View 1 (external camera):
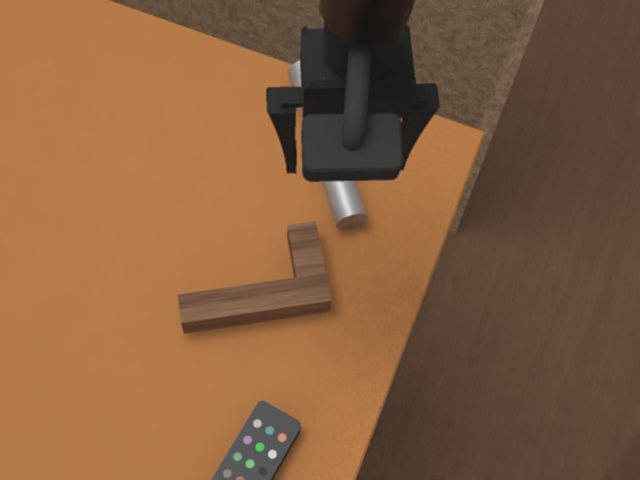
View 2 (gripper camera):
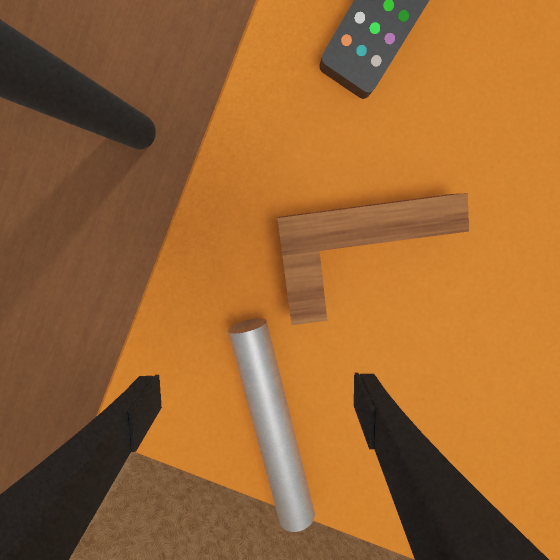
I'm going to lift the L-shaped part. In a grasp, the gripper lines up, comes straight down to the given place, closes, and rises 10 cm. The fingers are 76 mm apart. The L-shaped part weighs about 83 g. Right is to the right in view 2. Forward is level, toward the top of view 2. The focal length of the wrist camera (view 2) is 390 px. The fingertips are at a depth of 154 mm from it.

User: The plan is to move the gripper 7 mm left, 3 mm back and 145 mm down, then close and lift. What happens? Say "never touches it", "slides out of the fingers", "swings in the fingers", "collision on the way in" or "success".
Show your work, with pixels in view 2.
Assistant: Open fingertips: (209, 304) and (308, 303)
Their height above the table: 15 mm
Way in: a finger hits the L-shaped part at (310, 299).
Answer: collision on the way in

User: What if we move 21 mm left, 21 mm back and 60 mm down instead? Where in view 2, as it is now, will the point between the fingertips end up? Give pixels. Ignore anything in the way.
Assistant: (226, 374)

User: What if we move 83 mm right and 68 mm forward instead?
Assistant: (484, 216)

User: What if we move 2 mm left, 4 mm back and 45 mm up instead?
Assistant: (240, 476)

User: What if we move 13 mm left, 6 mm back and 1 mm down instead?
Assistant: (225, 404)

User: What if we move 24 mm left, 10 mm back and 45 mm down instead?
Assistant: (216, 366)

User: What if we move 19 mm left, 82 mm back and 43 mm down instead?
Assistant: (229, 493)

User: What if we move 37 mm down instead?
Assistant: (261, 354)

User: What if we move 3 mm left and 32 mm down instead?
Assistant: (254, 358)
